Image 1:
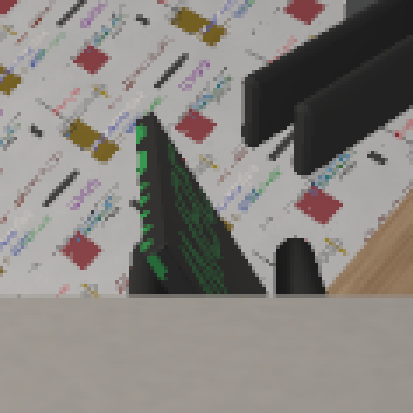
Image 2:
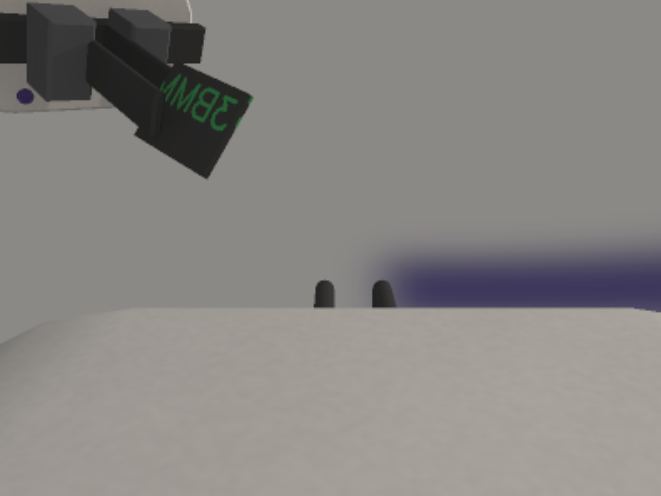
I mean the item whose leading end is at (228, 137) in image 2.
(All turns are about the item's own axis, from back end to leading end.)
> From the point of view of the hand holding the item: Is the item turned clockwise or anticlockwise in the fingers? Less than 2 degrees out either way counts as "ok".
Anticlockwise

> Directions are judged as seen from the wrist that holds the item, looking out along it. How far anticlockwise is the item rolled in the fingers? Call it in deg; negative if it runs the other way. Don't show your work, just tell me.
+30
